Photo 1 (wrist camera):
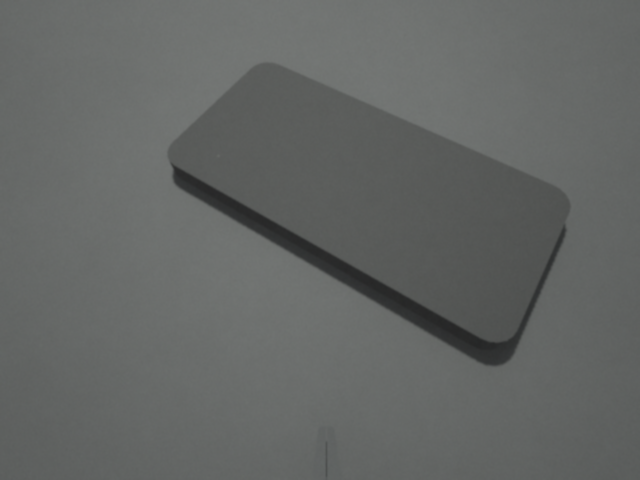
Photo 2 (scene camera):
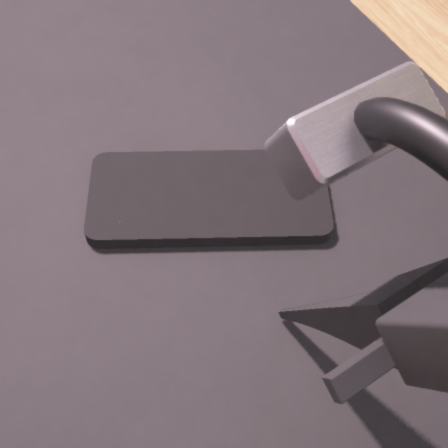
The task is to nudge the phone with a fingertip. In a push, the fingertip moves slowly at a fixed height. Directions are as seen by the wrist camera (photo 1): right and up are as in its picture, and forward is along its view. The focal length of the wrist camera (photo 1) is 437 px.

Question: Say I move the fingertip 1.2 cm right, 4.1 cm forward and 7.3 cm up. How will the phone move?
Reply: It slides along with almost no turn.

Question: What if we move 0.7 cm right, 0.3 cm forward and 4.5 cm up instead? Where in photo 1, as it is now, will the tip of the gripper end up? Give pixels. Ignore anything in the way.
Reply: (351, 274)

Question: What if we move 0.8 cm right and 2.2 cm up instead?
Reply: (354, 355)

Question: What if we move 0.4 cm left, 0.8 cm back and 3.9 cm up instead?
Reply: (310, 299)
